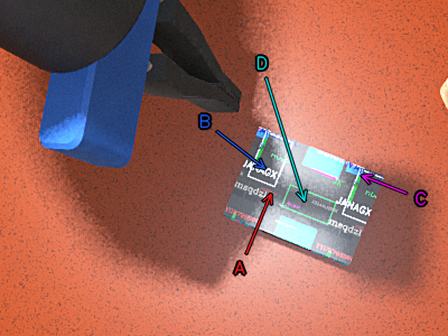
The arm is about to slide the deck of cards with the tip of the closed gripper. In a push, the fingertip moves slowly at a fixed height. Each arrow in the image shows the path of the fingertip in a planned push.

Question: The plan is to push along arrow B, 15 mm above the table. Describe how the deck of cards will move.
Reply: It slides along with almost no turn.
